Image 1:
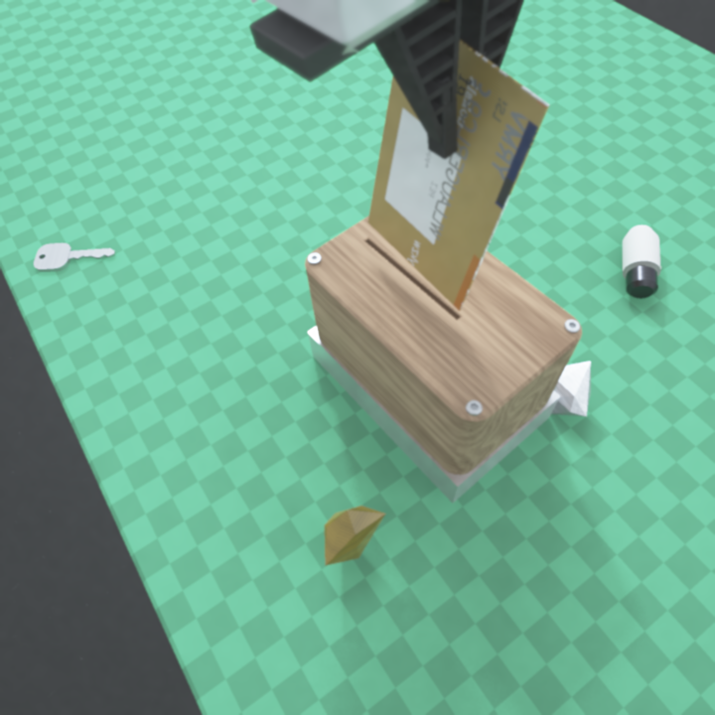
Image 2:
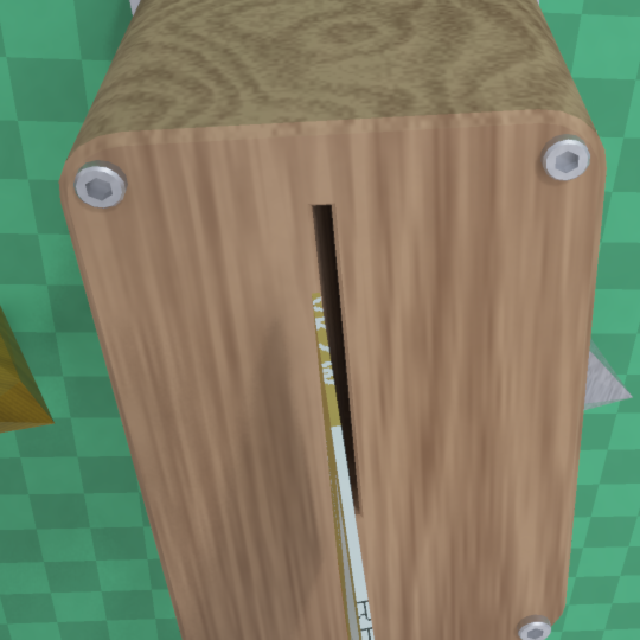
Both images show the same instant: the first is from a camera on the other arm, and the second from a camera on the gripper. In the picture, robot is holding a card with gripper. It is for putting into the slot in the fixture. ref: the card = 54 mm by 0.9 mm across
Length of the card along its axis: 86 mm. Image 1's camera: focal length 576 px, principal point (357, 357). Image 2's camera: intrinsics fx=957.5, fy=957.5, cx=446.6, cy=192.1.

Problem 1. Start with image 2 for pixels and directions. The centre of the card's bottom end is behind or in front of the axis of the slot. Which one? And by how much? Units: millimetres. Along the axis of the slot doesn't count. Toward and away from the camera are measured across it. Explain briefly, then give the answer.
Image 2: tip at (330, 447), slot at (338, 381)
Image 1: tip at (412, 264), slot at (410, 276)
Let g be the gap along the axis, d the offset away from image 2's camera, and s the offset to the right in image 2
s ≈ -1.0 mm
In image 2 it looks 8.1 mm out along the axis: 0.69 g + 0.72 d = 8.1
In image 1 it looks 4.5 mm out along the axis: 0.64 g - 0.59 d + 0.5 s = 4.5
Solving: g = 9.7 mm, d = 2.0 mm
Answer: Behind, 2.0 mm
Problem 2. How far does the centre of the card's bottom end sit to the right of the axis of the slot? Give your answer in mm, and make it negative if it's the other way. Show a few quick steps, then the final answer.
Tip at (330, 447), slot at (338, 381)
Gap along the axis ≈ 9.6 mm
Pushed straight in, it lands at (330, 392)
Its miss has a component of 7.9 px to the left
Scale that way ≈ 7.59 px/mm
Offset = 7.9 / 7.59 = 1.0 mm
Answer: -1.0
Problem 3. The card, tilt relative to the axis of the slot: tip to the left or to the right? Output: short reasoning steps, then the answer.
Tip at (330, 447)
20 mm back along its center line: (351, 597)
If it were straight, that would be at (328, 590)
The difference has a component of 23.1 px to the right
At about 9.32 px/mm, that's 23.1 / 9.32 = 2.5 mm
Its tail end leans asin(2.5 / 20) = 7° that way, so its tip points to the left
Answer: Left
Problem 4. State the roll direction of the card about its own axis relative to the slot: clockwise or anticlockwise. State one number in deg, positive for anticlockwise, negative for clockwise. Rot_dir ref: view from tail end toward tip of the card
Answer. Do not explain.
-1
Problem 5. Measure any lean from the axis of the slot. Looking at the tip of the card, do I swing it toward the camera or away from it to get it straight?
Away
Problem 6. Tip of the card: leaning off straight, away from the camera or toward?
Toward
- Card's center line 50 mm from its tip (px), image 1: (441, 160)
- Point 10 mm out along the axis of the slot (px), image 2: (338, 438)
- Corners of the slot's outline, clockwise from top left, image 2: (311, 208), (331, 207), (360, 516), (344, 517)
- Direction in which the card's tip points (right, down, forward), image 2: [-0.21, -0.61, 0.76]
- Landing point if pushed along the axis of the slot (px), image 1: (411, 280)
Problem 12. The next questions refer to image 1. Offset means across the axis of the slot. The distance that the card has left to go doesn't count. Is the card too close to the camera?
Yes.
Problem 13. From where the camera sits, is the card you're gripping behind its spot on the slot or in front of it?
In front
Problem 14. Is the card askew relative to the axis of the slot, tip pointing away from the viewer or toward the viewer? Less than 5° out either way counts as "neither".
neither
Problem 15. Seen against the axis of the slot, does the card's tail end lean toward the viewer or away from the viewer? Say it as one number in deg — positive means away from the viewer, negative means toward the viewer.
+1
